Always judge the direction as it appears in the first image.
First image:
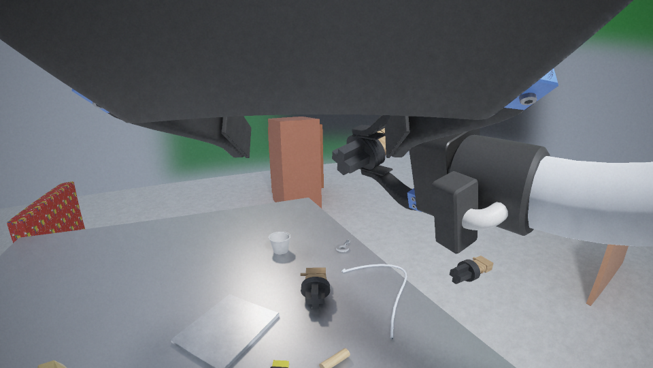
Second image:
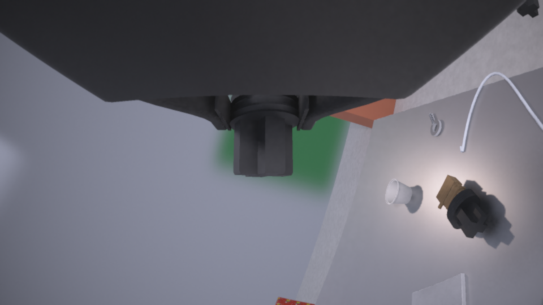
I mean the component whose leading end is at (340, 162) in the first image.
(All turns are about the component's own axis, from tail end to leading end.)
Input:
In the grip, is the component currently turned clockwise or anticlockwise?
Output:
clockwise

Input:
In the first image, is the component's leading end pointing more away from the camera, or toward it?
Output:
toward
